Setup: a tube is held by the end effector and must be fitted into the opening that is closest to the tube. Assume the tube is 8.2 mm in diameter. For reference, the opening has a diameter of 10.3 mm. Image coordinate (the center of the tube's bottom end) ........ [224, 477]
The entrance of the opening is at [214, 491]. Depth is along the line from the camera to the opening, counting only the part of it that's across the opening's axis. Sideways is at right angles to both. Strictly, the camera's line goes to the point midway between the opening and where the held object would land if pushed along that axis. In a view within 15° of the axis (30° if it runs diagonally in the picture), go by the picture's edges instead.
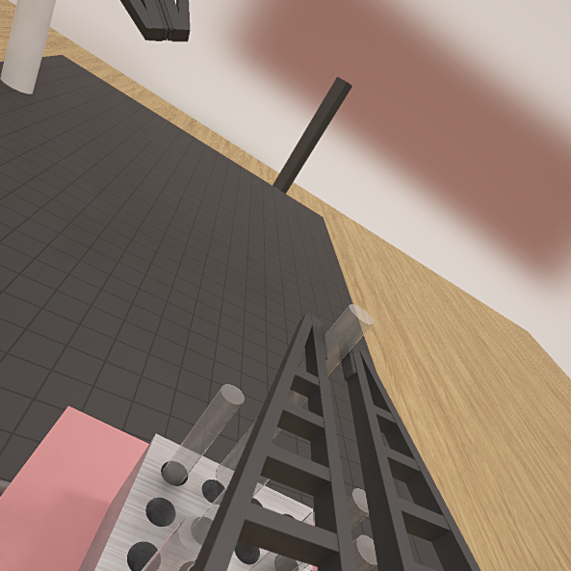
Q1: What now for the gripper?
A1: It's lined up and straight, so guide it straight in.
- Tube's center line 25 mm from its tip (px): [260, 434]
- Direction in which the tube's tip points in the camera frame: [-0.53, 0.71, 0.47]
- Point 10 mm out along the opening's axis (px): [227, 476]
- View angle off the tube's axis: 44°
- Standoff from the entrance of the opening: 9.1 mm
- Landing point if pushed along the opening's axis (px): [213, 491]
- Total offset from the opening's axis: 0.6 mm
